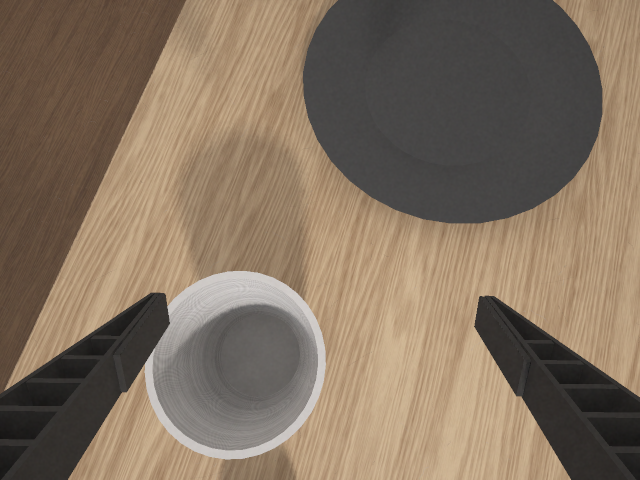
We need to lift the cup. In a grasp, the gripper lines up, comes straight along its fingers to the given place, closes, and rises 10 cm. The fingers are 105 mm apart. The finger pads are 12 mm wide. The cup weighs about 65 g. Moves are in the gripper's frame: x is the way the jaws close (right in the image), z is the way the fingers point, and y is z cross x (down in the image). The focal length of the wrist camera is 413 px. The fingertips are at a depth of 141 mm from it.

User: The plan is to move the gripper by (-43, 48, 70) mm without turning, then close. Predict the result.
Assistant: It's held firmly, and lifts cleanly.
